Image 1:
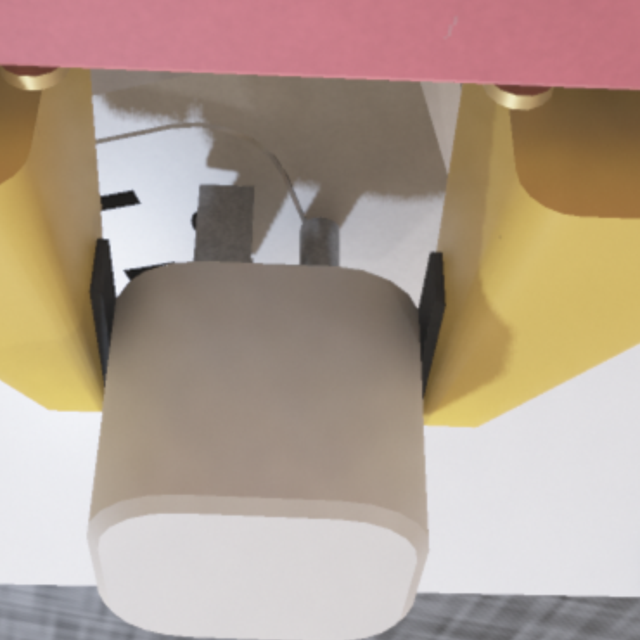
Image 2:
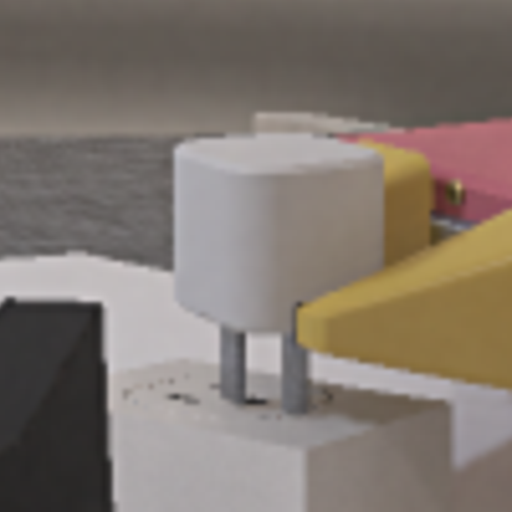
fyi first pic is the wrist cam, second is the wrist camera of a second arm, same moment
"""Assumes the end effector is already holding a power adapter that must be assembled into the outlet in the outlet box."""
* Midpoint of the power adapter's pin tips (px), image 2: (278, 404)
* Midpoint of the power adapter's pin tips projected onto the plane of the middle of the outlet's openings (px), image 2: (278, 408)
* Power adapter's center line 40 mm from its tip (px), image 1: (258, 526)
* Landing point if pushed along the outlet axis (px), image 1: (271, 221)
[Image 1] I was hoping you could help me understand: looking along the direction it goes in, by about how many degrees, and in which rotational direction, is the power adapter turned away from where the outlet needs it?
21° clockwise
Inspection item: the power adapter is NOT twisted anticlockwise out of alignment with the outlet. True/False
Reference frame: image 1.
True
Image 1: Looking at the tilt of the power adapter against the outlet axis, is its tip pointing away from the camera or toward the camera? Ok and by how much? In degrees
Toward, 2°
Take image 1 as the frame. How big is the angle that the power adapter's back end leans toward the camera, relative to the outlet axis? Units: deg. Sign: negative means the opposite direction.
-2
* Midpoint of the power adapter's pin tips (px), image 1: (270, 225)
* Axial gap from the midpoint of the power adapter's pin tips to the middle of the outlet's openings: 1 mm
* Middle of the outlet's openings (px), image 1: (169, 231)
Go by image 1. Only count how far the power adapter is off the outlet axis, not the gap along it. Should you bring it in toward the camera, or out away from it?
Out away from it
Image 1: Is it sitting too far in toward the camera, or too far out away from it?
Too far in toward the camera
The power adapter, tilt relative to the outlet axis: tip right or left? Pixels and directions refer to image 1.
Left
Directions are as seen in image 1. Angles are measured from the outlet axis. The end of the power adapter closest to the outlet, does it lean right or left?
It leans left.
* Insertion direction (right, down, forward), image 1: [0.10, -0.80, 0.59]
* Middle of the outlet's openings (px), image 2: (226, 396)
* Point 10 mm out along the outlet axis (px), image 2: (226, 343)
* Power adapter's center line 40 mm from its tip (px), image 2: (278, 184)
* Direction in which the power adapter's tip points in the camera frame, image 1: [0.03, -0.83, 0.55]
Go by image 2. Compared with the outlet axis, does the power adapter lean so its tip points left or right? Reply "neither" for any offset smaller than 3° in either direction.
neither
